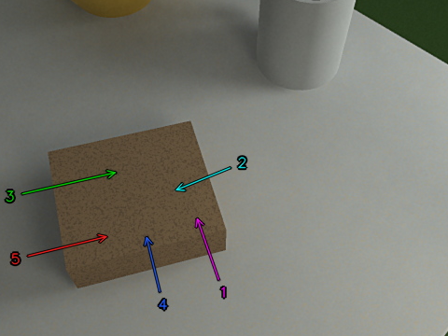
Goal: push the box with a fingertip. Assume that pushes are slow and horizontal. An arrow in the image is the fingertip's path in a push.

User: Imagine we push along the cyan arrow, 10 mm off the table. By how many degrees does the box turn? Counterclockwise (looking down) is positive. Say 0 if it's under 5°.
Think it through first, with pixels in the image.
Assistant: The push goes from (230, 167) to (176, 189).
In the image, it goes mostly left.
The center of mass is at (136, 200). Projected to the push's height, it's at (137, 205).
The push's line passes through the center of mass.
Pushing left, through the center of mass, slides it with almost no turn.
Answer: 0
